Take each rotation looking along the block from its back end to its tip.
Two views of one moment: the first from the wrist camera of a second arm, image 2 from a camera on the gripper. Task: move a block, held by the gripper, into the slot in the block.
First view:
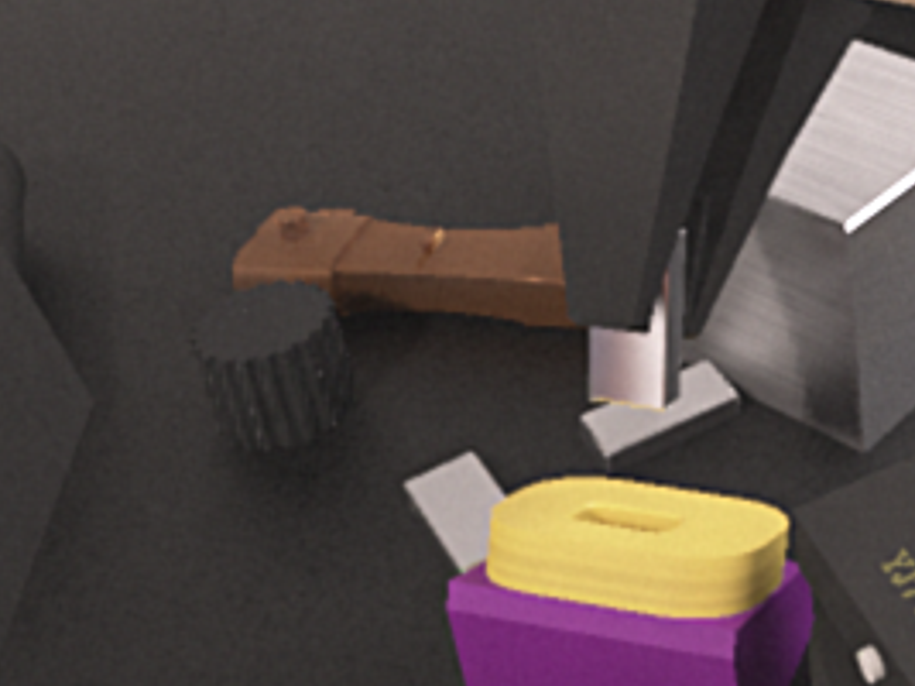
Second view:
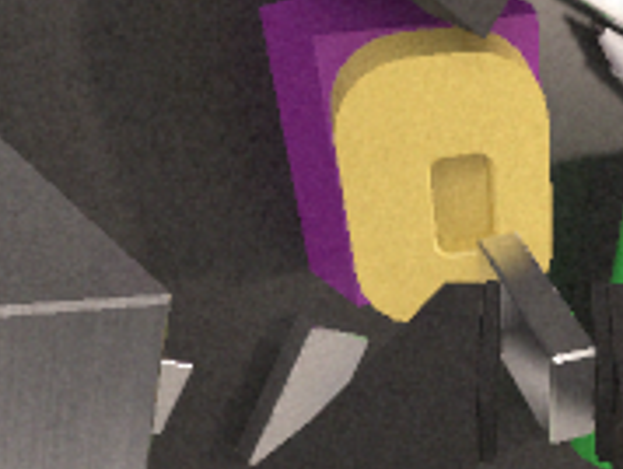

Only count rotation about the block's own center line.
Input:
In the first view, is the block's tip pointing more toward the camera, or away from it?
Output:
away
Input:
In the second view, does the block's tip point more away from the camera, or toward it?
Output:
away
